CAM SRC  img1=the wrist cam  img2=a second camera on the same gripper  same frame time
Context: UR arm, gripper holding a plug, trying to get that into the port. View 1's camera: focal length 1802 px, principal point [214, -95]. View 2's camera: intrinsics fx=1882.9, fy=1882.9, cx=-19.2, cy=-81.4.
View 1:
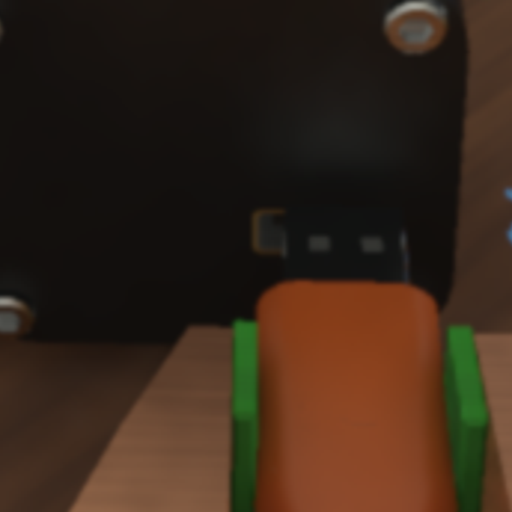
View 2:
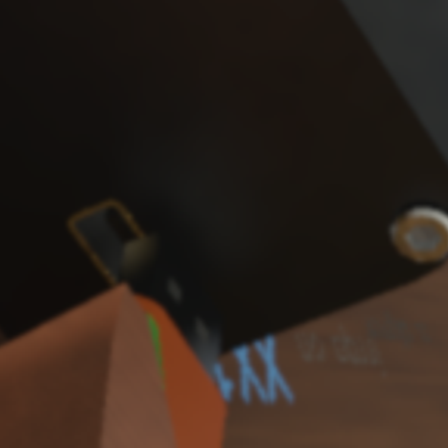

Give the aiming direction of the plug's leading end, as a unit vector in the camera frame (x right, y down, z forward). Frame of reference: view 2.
[0.20, -0.46, 0.86]
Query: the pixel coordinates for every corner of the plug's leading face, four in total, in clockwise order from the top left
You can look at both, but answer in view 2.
[124, 243], [164, 228], [225, 318], [185, 332]
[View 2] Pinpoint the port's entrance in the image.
[126, 259]
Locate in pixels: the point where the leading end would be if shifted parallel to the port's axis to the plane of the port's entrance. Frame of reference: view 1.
[341, 198]
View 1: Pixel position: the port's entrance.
[318, 231]
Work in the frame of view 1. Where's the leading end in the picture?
[342, 220]
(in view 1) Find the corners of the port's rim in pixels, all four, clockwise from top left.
[256, 213], [379, 213], [378, 249], [257, 249]
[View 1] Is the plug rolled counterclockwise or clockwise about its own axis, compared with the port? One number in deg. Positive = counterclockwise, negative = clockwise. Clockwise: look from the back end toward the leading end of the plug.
-2
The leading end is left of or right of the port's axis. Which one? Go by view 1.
Right
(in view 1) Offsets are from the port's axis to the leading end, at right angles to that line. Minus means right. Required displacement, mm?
2.6 mm
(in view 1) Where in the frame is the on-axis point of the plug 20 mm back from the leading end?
[349, 370]
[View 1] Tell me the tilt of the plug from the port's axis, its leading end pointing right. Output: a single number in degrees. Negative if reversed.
0
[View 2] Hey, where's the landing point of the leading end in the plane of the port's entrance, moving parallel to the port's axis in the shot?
[178, 260]
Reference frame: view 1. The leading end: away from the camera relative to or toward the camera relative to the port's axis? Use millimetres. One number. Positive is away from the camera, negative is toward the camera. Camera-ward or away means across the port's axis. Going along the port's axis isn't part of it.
-4.6
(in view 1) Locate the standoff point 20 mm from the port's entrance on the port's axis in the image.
[322, 377]
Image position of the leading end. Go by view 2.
[175, 281]
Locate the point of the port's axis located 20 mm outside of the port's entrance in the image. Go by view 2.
[96, 393]
